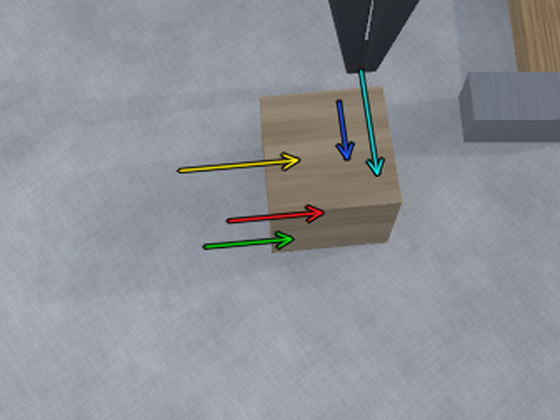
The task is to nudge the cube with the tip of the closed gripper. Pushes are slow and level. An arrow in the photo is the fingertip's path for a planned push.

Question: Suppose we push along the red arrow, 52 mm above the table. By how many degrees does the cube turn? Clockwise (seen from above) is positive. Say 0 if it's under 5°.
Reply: -33
